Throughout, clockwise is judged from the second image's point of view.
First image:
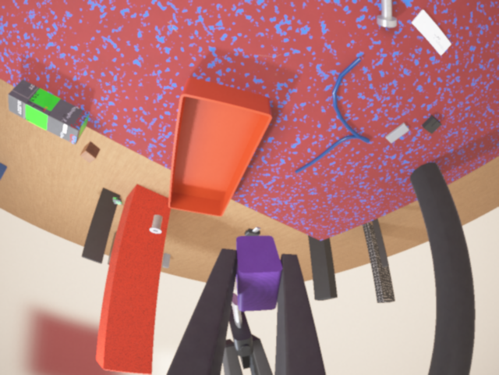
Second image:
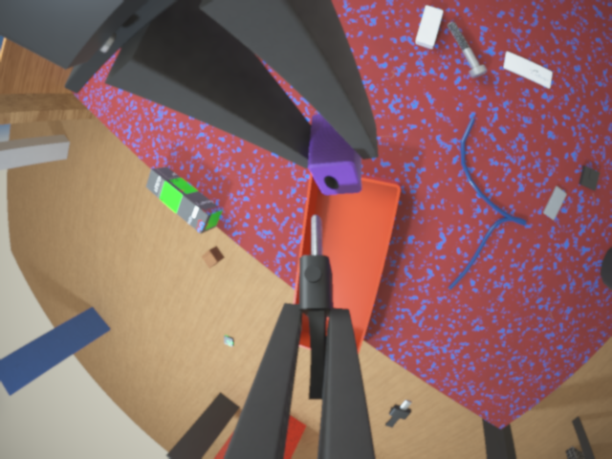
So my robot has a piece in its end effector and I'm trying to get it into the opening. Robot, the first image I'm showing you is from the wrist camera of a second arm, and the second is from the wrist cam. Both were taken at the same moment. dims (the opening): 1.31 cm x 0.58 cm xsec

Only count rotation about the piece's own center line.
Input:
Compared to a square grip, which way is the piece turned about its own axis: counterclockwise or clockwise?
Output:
Counterclockwise
